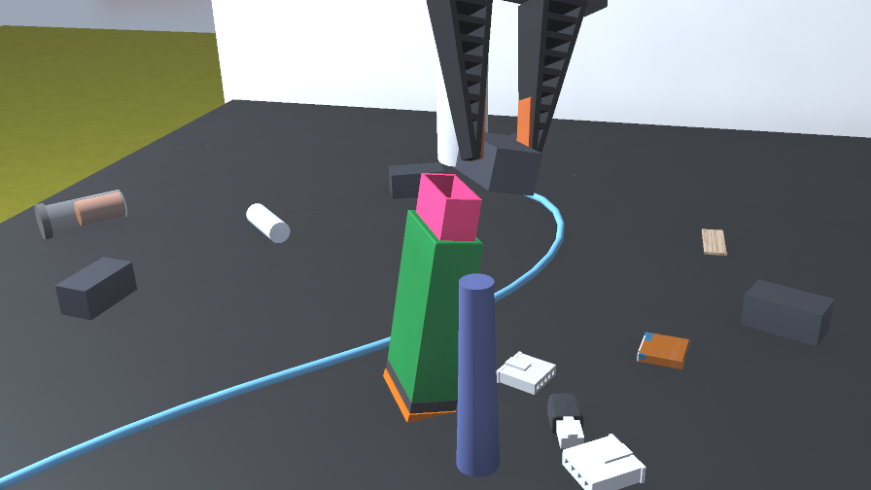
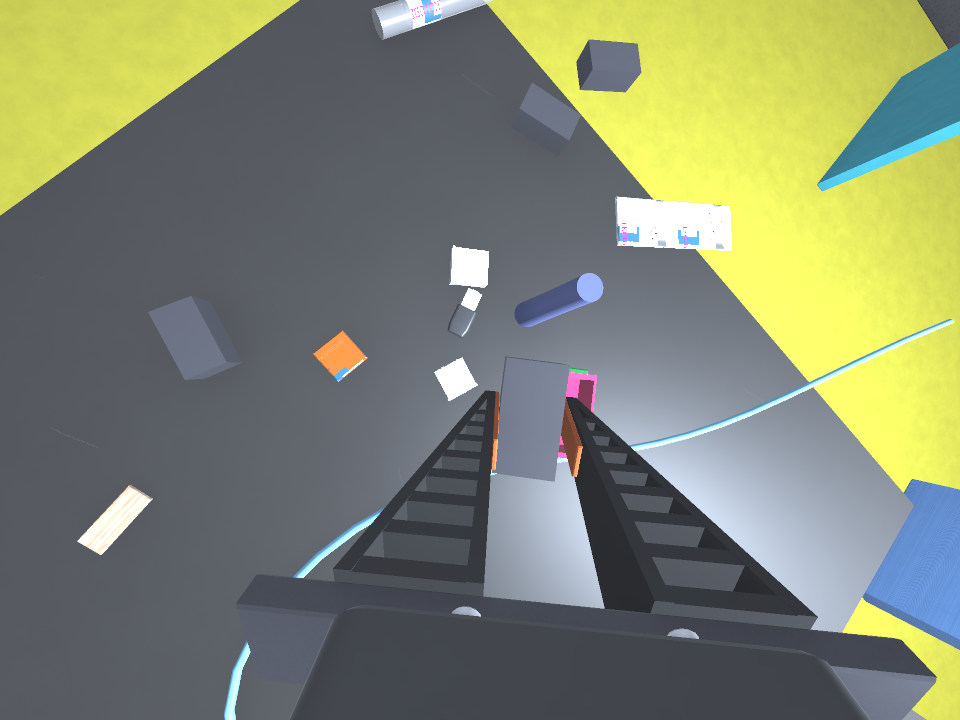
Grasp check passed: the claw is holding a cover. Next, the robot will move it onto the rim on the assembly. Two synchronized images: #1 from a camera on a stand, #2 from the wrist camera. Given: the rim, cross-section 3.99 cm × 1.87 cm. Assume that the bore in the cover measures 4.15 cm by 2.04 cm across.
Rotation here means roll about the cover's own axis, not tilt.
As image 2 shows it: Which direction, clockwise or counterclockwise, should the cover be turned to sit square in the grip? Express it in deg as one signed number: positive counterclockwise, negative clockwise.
+3
